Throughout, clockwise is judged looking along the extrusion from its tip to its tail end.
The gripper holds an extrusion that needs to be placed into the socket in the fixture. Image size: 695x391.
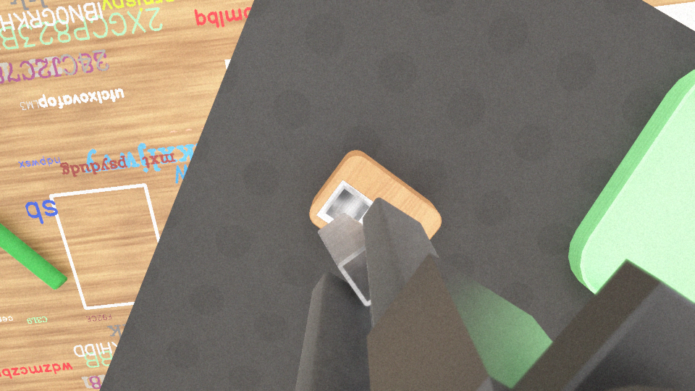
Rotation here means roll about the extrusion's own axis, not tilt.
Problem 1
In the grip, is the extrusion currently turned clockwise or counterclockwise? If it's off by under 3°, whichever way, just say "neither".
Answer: counterclockwise
